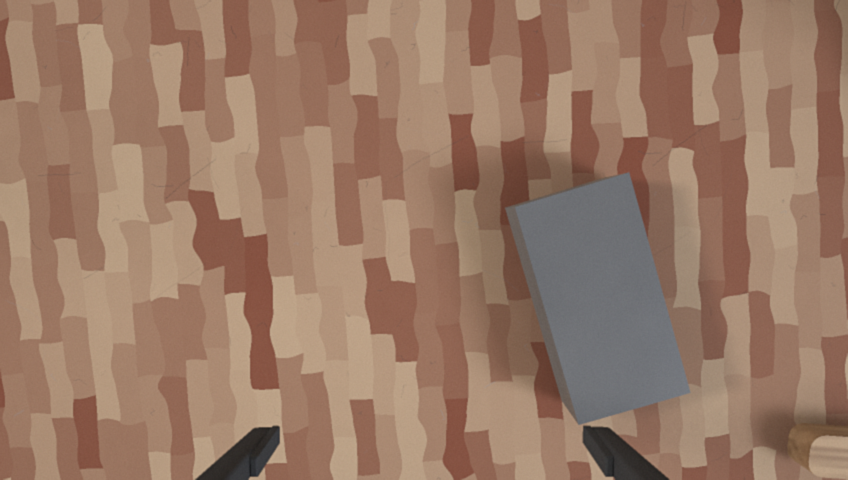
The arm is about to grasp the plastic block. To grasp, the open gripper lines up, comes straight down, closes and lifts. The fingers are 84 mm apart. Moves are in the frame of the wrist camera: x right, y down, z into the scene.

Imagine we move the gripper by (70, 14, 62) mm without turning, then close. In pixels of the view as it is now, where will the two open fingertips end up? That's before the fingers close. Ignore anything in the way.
(496, 407) and (702, 407)

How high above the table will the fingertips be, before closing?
16 mm

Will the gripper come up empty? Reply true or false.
true

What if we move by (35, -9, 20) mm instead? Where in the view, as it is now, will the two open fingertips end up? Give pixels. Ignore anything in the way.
(408, 380) and (671, 380)

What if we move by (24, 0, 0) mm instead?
(366, 434) and (669, 433)

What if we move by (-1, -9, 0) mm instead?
(277, 401) and (579, 401)

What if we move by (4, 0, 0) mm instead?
(296, 434) and (598, 433)

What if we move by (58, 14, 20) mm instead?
(478, 453) and (742, 453)

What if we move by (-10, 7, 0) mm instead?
(243, 457) and (544, 457)
